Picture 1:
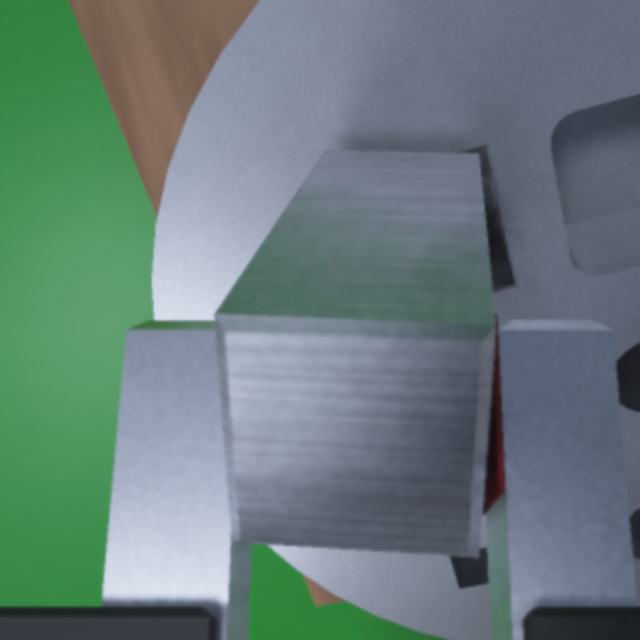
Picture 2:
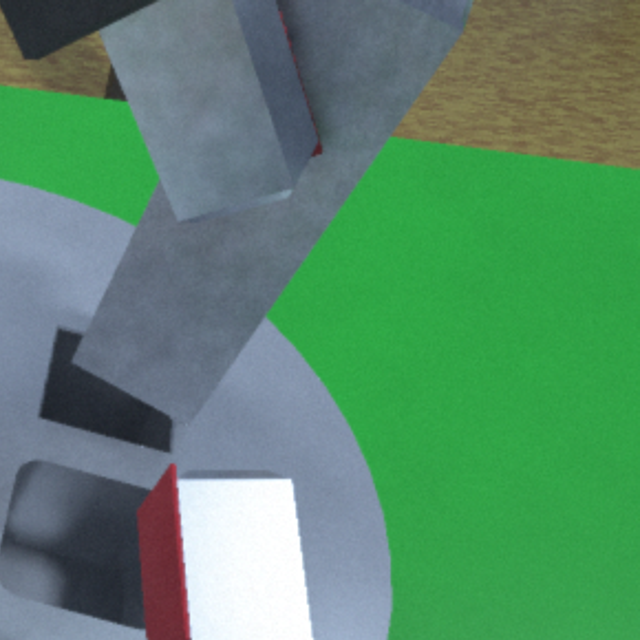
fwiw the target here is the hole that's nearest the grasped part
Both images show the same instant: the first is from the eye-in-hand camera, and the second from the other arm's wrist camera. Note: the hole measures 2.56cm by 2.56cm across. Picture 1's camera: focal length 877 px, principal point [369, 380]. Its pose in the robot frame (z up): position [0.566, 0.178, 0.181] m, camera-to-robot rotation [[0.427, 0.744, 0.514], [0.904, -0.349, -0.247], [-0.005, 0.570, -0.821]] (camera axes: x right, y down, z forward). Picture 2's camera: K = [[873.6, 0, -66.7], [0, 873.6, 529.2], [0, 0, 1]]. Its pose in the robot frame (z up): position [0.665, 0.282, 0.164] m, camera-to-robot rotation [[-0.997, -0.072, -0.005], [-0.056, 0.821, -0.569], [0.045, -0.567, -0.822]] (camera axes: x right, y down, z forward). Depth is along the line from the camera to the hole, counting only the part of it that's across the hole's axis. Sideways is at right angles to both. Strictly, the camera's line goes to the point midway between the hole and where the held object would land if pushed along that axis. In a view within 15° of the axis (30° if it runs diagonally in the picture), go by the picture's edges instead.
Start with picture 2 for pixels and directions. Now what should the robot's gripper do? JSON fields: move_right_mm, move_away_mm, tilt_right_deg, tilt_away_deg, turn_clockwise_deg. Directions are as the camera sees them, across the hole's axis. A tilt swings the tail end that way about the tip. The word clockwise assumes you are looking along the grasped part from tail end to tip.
{"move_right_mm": -4.2, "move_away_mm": -5.0, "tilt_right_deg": -3, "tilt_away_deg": -3, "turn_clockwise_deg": -16}
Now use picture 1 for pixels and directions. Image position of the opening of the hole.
[429, 237]
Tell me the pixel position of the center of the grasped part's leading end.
[400, 224]
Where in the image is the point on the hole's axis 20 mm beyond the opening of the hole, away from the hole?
[433, 281]
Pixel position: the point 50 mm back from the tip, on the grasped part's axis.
[374, 343]
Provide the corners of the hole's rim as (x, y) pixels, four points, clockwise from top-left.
[339, 186], [486, 147], [515, 285], [378, 317]
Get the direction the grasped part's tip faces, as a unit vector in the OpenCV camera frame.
[0.09, -0.44, 0.89]
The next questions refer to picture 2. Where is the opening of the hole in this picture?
[112, 386]
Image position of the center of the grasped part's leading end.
[148, 361]
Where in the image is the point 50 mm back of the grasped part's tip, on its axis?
[286, 125]
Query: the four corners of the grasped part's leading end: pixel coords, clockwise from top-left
[117, 305], [215, 357], [182, 423], [76, 365]
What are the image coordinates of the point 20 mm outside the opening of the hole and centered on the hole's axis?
[147, 311]
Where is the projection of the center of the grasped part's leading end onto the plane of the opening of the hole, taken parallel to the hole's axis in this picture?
[139, 379]
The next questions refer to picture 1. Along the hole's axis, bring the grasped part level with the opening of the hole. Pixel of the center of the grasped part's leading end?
[400, 215]
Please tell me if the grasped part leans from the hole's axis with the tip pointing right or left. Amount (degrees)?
Right, 3°
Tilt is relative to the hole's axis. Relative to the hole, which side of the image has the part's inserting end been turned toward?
Right
